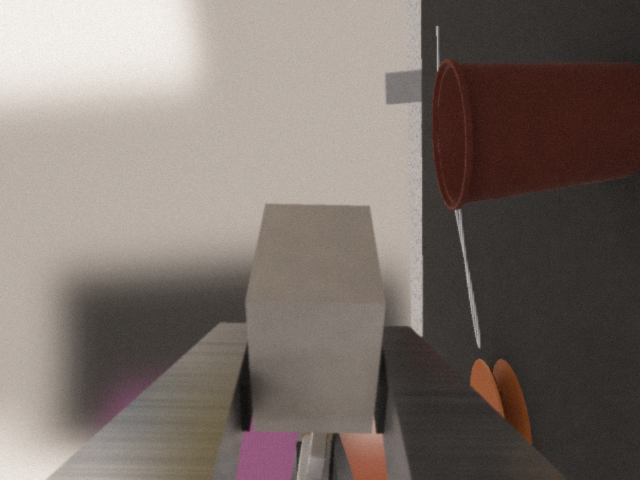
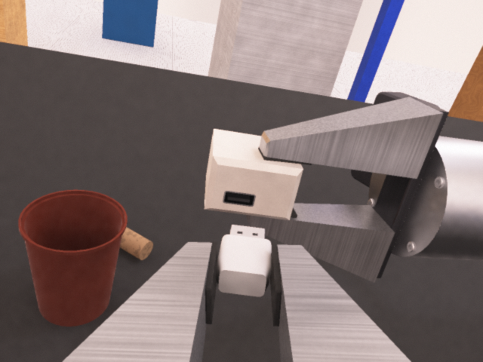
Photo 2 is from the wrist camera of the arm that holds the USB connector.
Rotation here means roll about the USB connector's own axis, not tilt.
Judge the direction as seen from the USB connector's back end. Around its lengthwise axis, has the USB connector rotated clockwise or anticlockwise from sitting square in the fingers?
Clockwise
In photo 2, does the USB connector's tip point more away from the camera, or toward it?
Away
